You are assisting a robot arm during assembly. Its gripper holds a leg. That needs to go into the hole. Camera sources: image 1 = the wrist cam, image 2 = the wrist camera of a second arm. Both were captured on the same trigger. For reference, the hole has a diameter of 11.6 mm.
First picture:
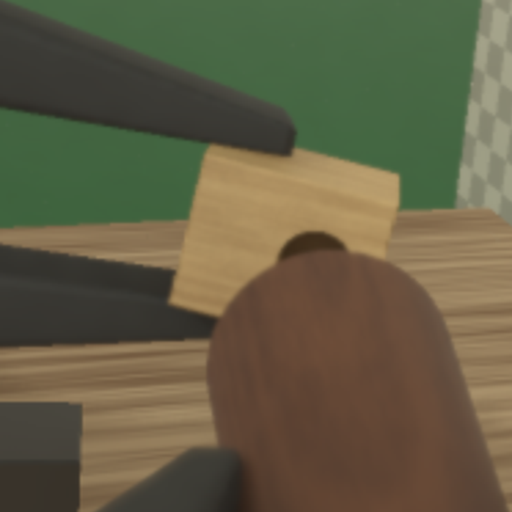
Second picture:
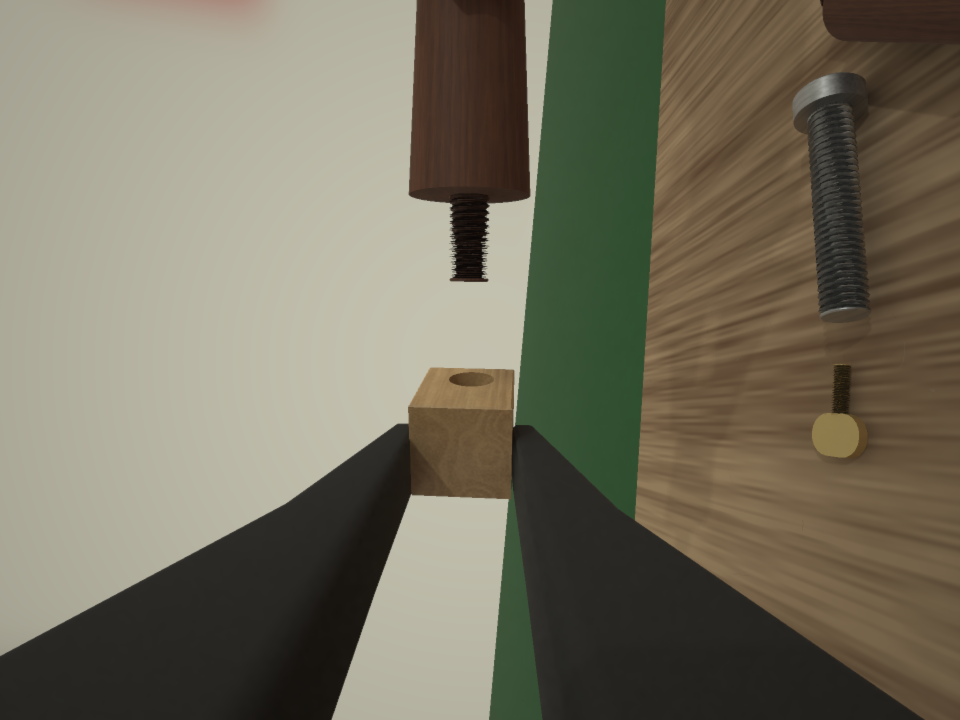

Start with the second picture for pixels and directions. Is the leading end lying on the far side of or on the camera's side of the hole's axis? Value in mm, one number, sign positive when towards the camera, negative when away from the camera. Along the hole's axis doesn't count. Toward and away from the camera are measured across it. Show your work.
The second picture: leading end at (469, 281), hole at (471, 379)
The first picture: leading end at (317, 315), hole at (314, 269)
Let g be the gap along the axis, d the offset away from the second picture's camera, and s the offset to the right in the second picture
s ≈ -0.5 mm
In the second picture it looks 24.0 mm out along the axis: 0.95 g + 0.32 d = 24.0
In the first picture it looks 1.5 mm across the axis (right is positive): 1.0 d + 0.03 s = 1.5
Solving: g = 24.8 mm, d = 1.5 mm
Answer: -1.5

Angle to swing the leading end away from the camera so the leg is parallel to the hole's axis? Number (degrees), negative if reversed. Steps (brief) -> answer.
If it were straight, the leg would be seen about 82° from end-on
It's seen about 89° from end-on
Its tail end leans 89 - 82 = 7° away from the camera, so its leading end points towards the camera
Answer: 7

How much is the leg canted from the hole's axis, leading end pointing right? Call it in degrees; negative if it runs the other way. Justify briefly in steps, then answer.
Leading end at (469, 281)
50 mm back along its center line: (470, 63)
If it were straight, that would be at (468, 53)
The difference has a component of 2.1 px right
At about 4.44 px/mm, that's 2.1 / 4.44 = 0.5 mm
Its tail end leans asin(0.5 / 50) = 1° that way, so its leading end points left
Answer: -1

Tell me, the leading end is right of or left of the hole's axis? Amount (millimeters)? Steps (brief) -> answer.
Leading end at (469, 281), hole at (471, 379)
Gap along the axis ≈ 24.8 mm
Pushed straight in, it lands at (469, 377)
Its miss has a component of 2.1 px left
Scale that way ≈ 3.89 px/mm
Offset = 2.1 / 3.89 = 0.5 mm
Answer: Left, 0.5 mm
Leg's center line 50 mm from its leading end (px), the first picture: (357, 473)
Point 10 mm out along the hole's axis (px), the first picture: (311, 287)
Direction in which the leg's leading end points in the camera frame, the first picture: [-0.13, -0.25, 0.96]
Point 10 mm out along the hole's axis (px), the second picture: (471, 341)
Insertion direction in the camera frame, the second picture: [0.00, 0.96, 0.28]
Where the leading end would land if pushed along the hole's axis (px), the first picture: (325, 267)
